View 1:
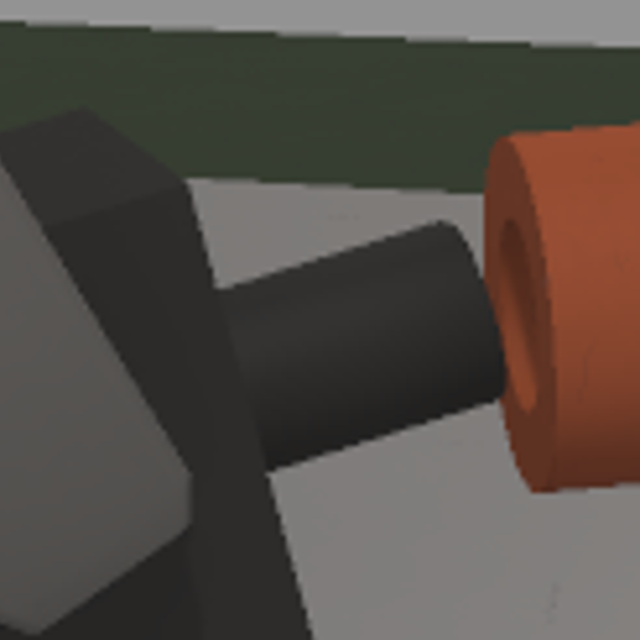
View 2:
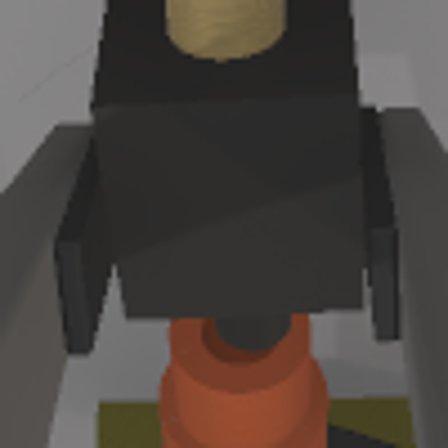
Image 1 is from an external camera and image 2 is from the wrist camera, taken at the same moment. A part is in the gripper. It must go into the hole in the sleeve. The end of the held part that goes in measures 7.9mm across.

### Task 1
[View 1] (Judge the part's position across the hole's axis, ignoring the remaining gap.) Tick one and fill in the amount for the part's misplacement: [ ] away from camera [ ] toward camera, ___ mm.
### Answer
Away from camera, 1.4 mm
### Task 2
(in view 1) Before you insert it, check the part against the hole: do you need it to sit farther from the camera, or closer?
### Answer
Closer
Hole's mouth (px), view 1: x=519, y=314
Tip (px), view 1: x=476, y=308
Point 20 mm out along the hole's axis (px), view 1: x=46, y=357
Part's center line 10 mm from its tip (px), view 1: x=251, y=378
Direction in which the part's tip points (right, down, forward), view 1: [0.95, -0.28, 0.12]
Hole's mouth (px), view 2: x=240, y=332
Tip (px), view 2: x=253, y=324
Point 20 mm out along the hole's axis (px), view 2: x=235, y=214
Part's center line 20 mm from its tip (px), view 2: x=239, y=174
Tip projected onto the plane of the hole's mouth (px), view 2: x=253, y=333
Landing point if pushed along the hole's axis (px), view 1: x=512, y=305
